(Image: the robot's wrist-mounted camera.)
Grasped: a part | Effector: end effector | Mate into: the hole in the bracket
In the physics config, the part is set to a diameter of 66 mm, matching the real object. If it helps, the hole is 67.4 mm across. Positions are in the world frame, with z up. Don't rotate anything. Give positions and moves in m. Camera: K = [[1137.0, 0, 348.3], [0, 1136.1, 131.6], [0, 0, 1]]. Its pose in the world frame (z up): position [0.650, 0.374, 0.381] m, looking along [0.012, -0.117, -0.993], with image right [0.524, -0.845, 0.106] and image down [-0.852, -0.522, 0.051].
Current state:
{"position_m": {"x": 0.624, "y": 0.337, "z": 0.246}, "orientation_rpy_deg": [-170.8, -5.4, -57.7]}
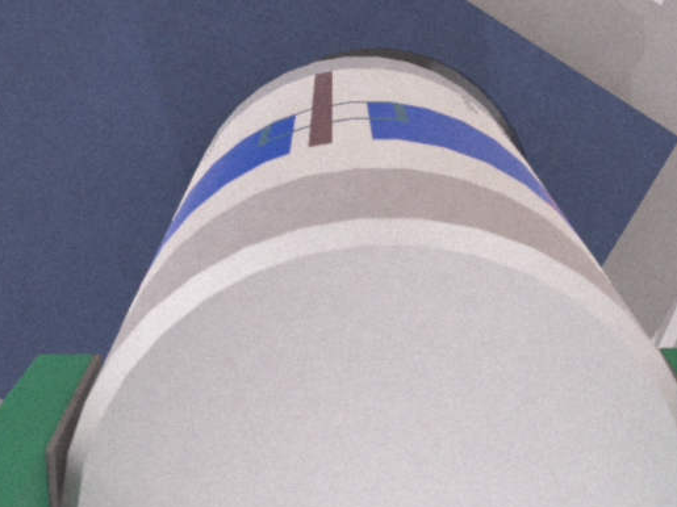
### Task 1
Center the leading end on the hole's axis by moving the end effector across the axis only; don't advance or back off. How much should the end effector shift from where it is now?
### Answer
{"x": 0.003, "y": -0.004, "z": 0.000}
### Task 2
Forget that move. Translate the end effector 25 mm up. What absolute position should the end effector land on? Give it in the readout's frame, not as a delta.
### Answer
{"x": 0.624, "y": 0.337, "z": 0.271}
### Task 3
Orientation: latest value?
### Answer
[-170.8, -5.4, -57.7]
